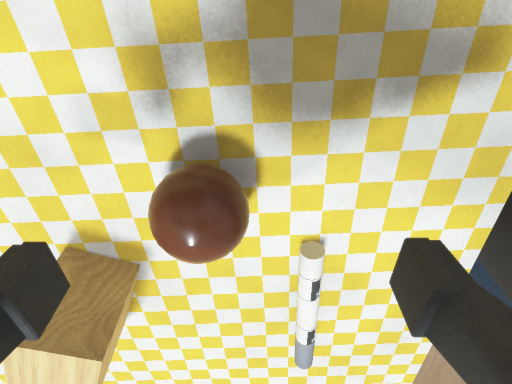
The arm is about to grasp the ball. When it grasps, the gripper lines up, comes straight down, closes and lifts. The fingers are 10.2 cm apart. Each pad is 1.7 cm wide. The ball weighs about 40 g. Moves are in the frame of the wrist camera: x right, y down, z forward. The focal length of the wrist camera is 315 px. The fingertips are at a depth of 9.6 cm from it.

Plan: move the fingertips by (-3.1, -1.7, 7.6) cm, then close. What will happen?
It's held firmly, and lifts cleanly.

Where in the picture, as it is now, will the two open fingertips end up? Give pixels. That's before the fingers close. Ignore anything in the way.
(89, 200) and (276, 198)

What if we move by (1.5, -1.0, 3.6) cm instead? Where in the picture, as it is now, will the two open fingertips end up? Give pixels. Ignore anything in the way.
(147, 221) and (392, 218)

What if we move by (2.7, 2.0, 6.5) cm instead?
(190, 275) and (391, 273)

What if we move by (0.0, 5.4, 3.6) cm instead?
(113, 374) and (357, 372)

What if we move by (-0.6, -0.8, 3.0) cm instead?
(91, 226) and (346, 223)

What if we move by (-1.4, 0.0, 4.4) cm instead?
(89, 241) and (320, 239)

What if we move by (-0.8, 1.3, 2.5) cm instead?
(78, 282) and (344, 280)

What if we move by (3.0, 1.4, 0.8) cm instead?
(165, 299) and (476, 297)
